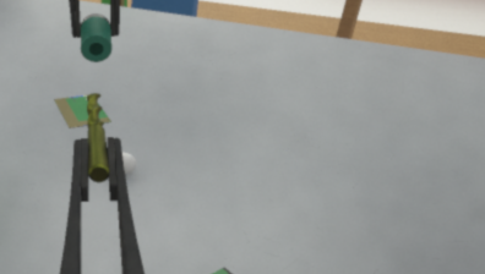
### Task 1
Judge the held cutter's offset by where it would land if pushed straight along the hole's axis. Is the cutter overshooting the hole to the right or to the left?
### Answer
left

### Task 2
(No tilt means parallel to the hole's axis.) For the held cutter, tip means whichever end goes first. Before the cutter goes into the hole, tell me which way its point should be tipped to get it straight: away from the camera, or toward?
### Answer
Toward

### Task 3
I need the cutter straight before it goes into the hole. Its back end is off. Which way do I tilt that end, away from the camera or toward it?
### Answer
Away from the camera.

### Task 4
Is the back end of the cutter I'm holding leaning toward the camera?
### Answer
Yes.
